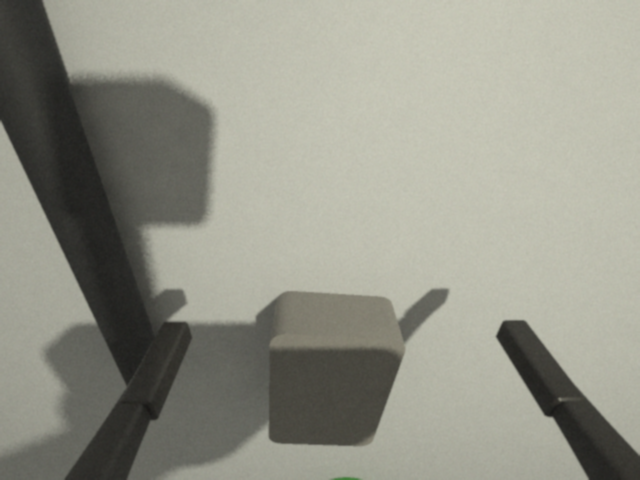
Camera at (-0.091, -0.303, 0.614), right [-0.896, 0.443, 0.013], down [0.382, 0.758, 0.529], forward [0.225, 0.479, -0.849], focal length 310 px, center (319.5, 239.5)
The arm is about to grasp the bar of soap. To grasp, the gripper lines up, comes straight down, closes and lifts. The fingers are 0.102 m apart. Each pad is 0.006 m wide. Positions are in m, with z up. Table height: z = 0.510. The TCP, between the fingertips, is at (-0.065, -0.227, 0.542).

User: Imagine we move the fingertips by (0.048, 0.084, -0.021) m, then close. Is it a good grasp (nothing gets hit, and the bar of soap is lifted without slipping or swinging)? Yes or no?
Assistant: No

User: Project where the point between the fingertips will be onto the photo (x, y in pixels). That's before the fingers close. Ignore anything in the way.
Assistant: (323, 421)

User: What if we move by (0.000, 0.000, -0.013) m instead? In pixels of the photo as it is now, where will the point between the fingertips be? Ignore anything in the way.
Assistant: (342, 302)
